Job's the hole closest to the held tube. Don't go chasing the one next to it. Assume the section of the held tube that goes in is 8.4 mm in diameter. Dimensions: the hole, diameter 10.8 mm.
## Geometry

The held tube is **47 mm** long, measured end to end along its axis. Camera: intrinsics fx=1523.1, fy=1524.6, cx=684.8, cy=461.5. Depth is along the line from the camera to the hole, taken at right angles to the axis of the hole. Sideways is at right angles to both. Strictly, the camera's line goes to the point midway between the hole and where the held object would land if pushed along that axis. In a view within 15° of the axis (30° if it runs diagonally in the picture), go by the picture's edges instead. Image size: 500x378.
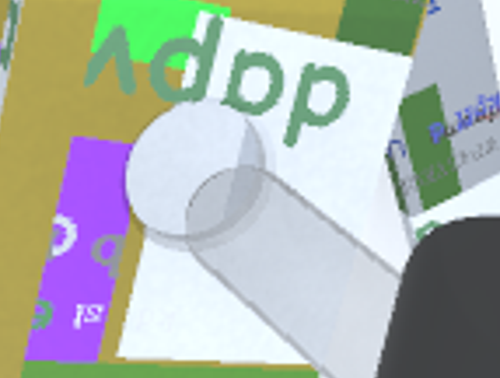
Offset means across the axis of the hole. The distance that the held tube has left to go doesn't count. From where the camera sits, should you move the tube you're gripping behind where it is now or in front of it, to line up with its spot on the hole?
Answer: In front
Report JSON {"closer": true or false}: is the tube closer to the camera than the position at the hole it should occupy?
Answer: {"closer": false}
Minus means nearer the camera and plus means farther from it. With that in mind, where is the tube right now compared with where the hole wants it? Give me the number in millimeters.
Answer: +1 mm
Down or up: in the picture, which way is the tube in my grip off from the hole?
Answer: down
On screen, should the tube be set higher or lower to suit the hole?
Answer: higher
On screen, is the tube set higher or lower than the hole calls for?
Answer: lower
